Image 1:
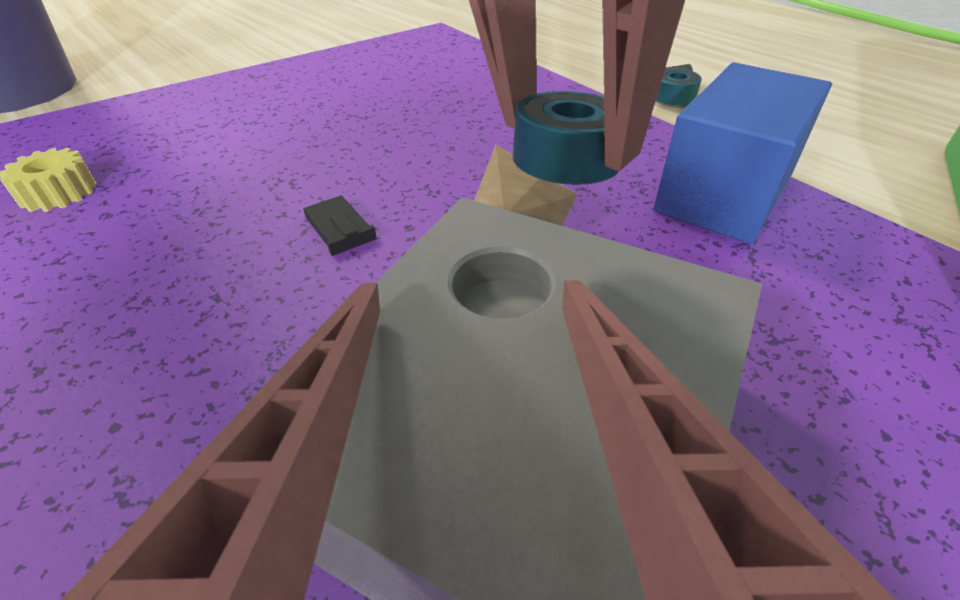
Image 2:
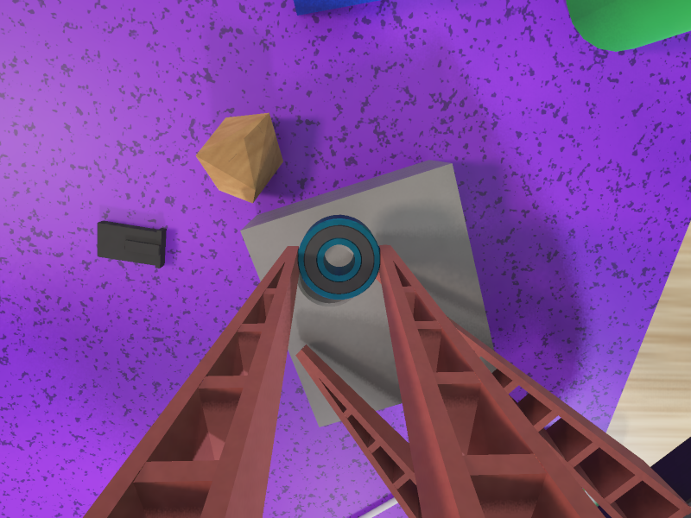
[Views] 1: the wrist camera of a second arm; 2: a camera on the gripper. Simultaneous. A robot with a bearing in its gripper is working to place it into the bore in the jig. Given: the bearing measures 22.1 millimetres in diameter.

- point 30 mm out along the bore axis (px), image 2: (329, 309)
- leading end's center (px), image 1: (566, 159)
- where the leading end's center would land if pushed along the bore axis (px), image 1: (555, 254)
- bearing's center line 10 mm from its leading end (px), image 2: (339, 260)
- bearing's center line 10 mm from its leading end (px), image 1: (573, 110)

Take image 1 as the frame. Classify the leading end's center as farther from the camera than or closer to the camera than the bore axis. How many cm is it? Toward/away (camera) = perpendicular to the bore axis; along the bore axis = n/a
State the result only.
1.03 cm farther
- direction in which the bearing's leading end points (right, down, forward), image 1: [-0.03, 0.77, 0.64]

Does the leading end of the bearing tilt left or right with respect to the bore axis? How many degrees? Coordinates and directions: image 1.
2° left
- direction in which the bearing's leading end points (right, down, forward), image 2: [-0.02, -0.21, 0.98]
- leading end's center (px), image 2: (339, 252)
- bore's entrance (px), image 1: (501, 279)

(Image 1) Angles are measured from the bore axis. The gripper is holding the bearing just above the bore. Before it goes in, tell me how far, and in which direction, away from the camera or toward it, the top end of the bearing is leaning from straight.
4 degrees, away from the camera

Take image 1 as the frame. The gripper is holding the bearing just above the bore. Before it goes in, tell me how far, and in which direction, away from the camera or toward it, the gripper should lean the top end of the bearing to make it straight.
4 degrees, toward the camera
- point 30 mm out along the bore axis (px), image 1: (504, 158)
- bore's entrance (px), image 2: (330, 275)
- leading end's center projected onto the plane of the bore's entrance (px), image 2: (337, 233)
